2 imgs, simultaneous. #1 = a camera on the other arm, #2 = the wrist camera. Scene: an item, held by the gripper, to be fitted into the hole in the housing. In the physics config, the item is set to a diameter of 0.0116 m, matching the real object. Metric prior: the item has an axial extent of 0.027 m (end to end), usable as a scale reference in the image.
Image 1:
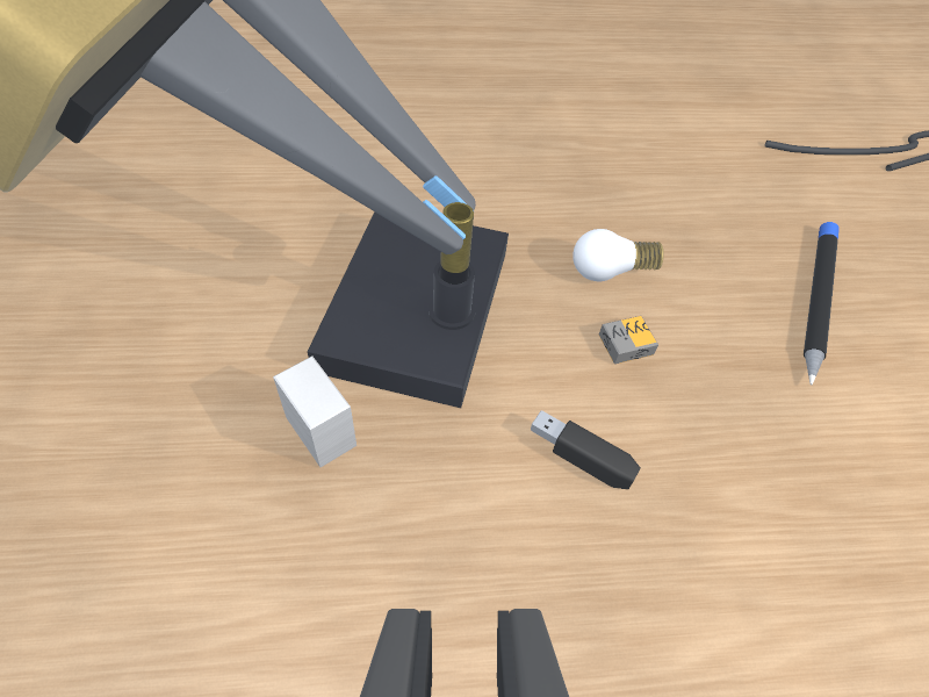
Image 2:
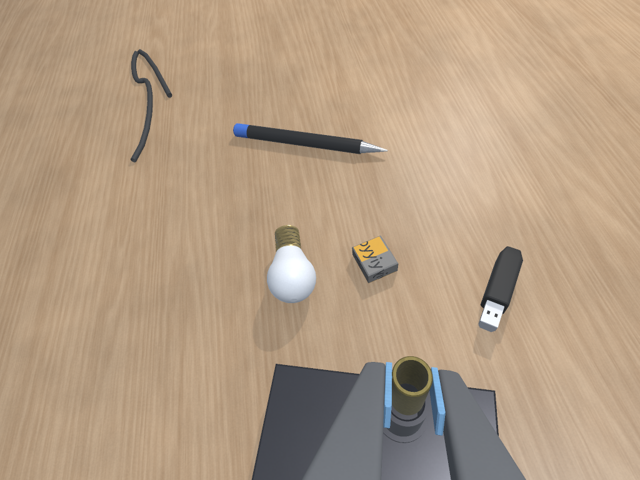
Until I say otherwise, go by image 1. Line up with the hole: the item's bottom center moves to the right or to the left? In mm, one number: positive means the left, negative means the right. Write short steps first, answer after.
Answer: Bottom at (454, 262), hole at (454, 272)
Gap along the axis ≈ 5.8 mm
Pushed straight in, it lands at (454, 272)
Its miss has a component of 0.1 px to the left
Scale that way ≈ 2.44 px/mm
Offset = 0.1 / 2.44 = 0.0 mm
=> 0.0
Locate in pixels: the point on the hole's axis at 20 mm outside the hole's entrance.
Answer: (456, 236)
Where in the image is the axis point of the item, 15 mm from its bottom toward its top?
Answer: (456, 235)
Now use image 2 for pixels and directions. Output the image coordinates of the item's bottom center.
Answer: (406, 397)
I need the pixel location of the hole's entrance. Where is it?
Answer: (405, 400)
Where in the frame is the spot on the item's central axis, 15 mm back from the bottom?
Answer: (409, 385)
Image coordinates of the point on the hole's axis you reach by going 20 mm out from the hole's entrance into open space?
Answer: (409, 386)
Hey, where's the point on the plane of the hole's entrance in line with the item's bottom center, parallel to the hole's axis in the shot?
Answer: (405, 400)
